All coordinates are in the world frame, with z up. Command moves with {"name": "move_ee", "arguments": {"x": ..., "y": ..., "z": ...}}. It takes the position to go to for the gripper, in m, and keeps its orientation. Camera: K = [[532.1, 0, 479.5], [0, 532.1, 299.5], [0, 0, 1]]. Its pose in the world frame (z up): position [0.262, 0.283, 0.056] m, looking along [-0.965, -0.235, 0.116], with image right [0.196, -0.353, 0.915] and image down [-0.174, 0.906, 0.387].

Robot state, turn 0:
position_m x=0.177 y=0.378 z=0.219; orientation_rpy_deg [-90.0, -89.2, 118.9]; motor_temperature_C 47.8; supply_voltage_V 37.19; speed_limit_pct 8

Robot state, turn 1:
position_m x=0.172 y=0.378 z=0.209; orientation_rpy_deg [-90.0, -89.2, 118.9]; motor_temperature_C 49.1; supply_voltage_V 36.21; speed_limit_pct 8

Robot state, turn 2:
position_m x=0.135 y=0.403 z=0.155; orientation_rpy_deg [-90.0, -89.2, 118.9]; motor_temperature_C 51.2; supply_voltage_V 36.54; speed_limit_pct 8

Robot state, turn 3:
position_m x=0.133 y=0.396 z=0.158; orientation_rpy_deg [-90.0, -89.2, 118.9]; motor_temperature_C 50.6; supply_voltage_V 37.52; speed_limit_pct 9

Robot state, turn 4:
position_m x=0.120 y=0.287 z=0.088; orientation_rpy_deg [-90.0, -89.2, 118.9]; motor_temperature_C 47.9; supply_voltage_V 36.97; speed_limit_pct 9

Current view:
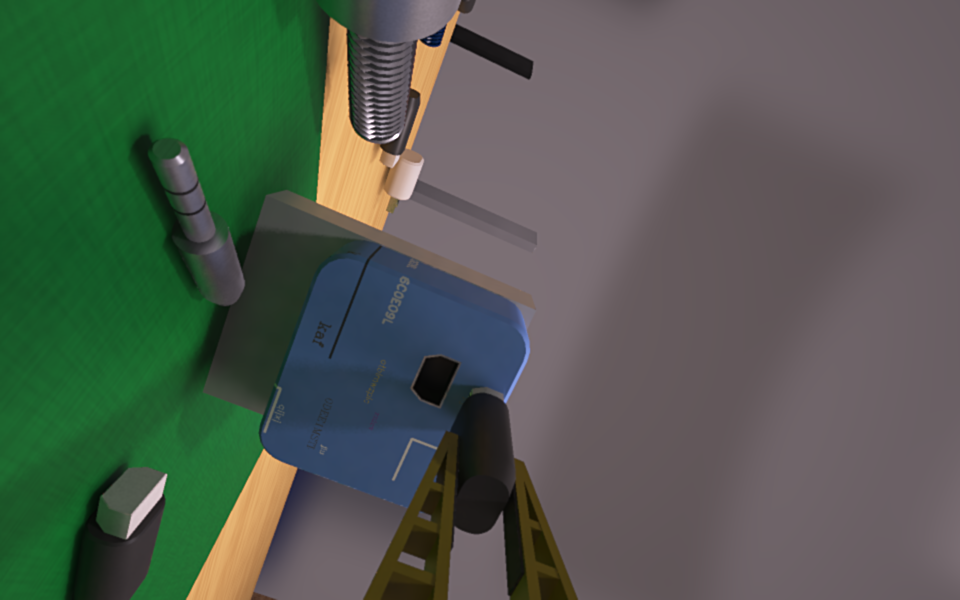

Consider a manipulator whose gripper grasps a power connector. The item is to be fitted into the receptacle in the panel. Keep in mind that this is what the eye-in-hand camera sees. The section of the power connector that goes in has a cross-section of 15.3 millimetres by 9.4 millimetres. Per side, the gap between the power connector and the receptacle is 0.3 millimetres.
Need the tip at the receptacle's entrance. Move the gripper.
{"name": "move_ee", "arguments": {"x": 0.122, "y": 0.284, "z": 0.071}}
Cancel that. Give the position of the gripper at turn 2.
x=0.135 y=0.403 z=0.155
